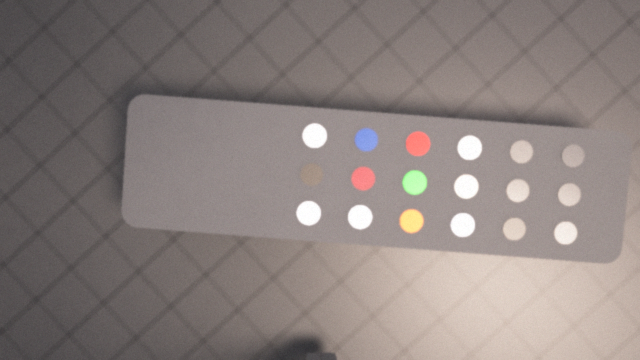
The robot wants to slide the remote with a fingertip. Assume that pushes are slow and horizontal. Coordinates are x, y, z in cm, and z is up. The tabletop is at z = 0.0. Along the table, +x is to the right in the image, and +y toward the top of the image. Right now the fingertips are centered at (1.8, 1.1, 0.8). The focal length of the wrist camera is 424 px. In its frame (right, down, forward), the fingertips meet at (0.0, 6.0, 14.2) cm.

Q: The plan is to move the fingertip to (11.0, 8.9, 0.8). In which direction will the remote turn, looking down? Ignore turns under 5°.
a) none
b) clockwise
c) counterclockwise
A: c
